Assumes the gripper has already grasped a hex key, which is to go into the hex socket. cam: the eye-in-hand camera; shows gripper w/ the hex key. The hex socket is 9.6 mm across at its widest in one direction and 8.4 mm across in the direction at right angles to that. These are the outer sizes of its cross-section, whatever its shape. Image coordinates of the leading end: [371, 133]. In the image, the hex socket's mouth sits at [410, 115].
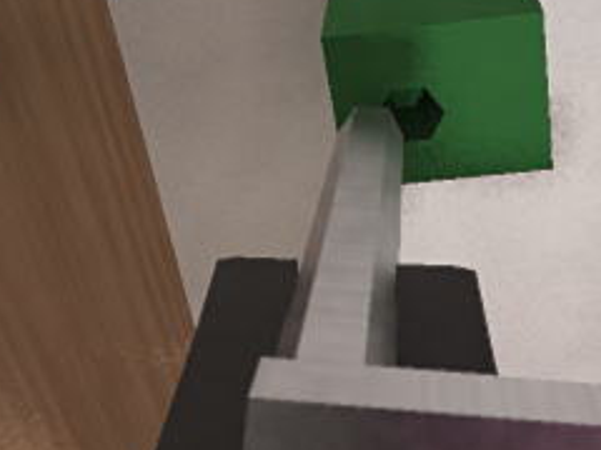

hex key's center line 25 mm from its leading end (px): [360, 198]
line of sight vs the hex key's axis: 17 deg
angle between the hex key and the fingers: 20 deg
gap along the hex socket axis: 3 mm
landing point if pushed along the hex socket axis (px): [371, 121]
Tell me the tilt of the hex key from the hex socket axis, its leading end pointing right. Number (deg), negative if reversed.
1
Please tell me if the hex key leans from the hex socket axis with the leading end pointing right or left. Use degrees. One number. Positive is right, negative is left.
1
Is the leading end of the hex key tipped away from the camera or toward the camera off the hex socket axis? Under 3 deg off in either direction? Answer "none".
away
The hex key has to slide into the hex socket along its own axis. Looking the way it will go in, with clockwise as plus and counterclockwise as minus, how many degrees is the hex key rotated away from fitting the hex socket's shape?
+11°
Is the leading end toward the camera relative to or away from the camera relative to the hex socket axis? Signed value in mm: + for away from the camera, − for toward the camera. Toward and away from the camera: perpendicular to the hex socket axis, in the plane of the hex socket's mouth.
1
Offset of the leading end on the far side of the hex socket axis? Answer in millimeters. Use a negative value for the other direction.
1
